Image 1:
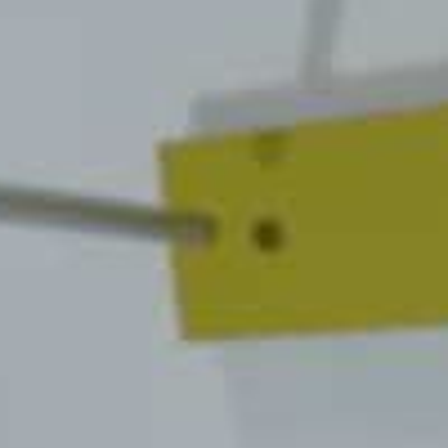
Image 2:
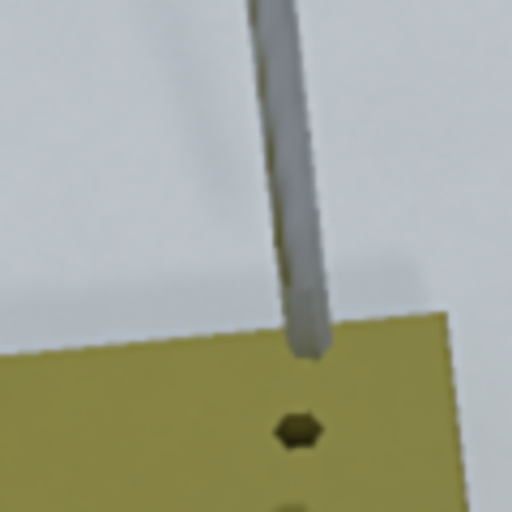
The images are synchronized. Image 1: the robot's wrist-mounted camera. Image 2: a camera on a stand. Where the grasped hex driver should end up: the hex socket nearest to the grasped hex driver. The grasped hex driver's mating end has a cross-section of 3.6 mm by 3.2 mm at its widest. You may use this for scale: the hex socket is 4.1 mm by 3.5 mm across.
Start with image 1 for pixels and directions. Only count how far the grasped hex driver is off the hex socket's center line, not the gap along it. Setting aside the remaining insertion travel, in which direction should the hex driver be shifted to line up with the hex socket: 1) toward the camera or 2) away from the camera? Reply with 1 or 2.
1
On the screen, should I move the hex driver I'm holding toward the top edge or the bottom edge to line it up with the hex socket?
bottom
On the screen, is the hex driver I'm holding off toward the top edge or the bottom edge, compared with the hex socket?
top
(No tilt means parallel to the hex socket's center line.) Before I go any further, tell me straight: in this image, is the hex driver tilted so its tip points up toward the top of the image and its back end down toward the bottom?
No
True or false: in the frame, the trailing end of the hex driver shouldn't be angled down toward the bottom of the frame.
False
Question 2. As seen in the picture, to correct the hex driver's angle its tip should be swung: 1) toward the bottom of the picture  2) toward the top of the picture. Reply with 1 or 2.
2
